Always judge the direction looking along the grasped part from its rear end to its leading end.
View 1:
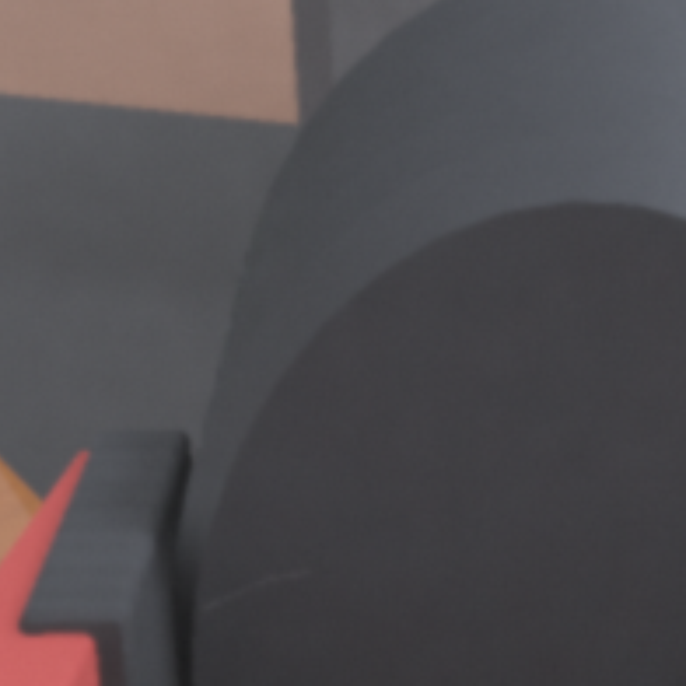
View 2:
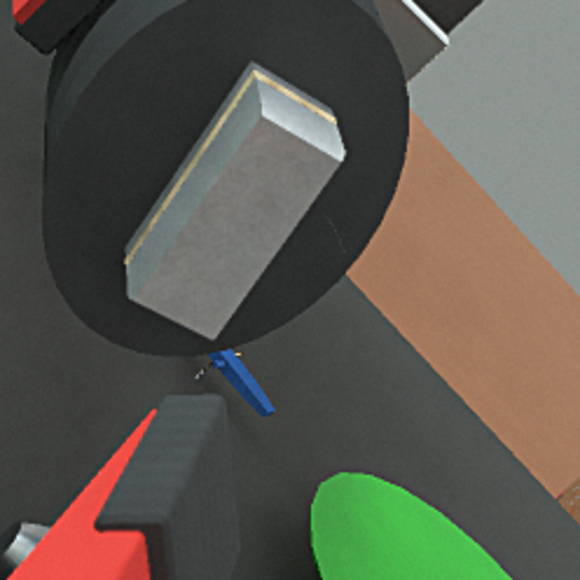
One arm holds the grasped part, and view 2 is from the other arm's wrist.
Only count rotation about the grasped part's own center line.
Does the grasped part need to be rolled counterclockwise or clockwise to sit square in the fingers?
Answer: Counterclockwise
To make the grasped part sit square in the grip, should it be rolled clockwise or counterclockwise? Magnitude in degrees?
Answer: Counterclockwise, 11 degrees
